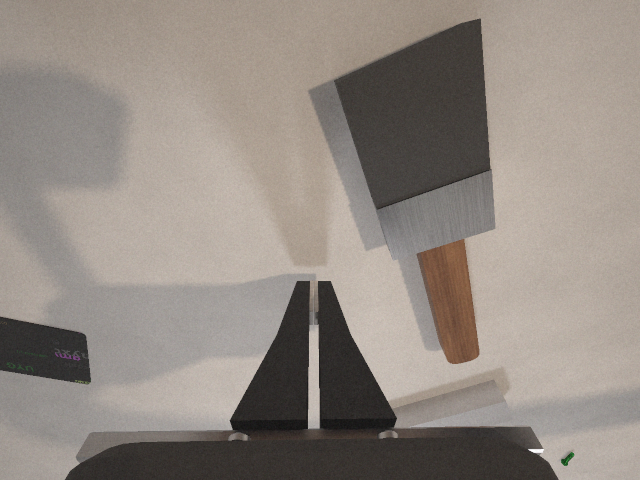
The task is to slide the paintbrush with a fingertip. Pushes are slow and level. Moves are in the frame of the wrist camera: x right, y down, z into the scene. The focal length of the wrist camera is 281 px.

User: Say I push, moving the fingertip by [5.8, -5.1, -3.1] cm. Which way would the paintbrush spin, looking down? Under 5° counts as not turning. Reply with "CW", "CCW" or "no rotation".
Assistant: CW

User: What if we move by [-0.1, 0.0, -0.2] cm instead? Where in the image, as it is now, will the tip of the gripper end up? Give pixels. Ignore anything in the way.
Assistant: [310, 287]

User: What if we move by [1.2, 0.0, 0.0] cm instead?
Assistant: [339, 286]

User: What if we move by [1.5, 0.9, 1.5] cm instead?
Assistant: [342, 299]
